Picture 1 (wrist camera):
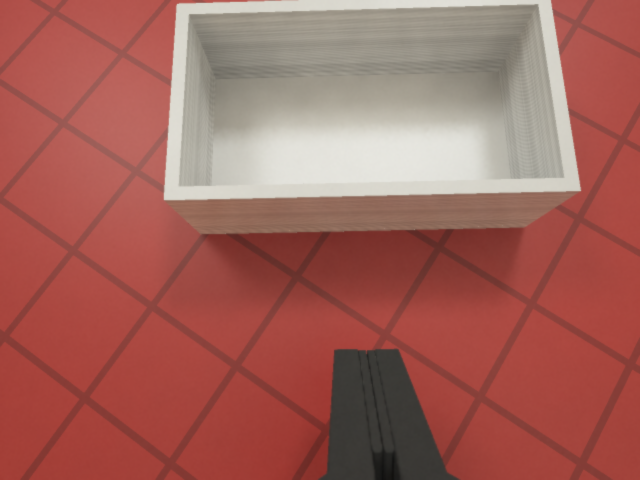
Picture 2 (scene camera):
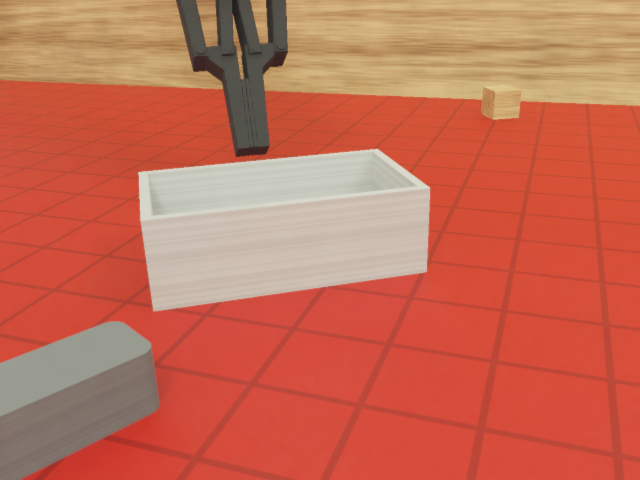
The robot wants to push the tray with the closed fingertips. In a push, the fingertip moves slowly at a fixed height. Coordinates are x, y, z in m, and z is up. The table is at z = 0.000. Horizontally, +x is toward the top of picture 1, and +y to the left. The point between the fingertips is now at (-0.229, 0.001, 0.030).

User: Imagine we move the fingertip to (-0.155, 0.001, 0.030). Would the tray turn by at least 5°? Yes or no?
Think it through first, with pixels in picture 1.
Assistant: The push goes from (366, 380) to (361, 134).
In picture 1, it goes mostly up.
The center of mass is at (360, 129). Projected to the push's height, it's at (363, 107).
The push's line passes through the center of mass.
Pushing up, through the center of mass, slides it with almost no turn.
Answer: No
